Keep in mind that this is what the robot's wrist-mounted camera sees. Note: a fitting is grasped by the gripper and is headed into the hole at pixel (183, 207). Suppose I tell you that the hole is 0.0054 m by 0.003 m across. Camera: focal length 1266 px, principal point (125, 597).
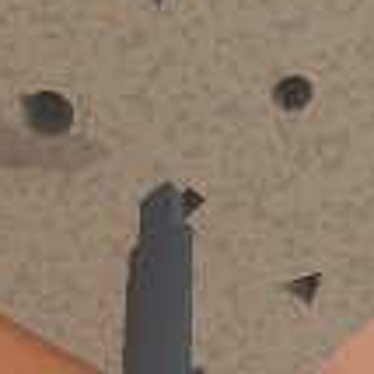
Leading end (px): (162, 190)
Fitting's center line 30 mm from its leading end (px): (156, 361)
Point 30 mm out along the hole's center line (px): (191, 364)
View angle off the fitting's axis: 37 deg
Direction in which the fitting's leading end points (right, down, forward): [0.04, -0.81, 0.58]
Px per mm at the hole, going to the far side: 6.4
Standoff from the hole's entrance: 6.6 mm
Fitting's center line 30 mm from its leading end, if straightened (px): (167, 356)
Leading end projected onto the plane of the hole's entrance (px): (160, 159)
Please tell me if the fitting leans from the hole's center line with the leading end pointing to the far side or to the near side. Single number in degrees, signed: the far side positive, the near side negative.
-1
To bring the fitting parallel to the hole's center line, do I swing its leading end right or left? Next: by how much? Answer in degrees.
Left, 2 deg
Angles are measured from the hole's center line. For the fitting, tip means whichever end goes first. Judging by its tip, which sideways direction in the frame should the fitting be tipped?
Left
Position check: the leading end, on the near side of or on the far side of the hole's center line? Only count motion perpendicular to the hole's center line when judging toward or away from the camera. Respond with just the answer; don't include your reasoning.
Near side
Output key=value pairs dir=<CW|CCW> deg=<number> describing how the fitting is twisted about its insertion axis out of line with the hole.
dir=CW deg=15
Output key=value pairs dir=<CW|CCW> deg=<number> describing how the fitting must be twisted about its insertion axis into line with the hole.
dir=CCW deg=15
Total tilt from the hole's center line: 3 deg
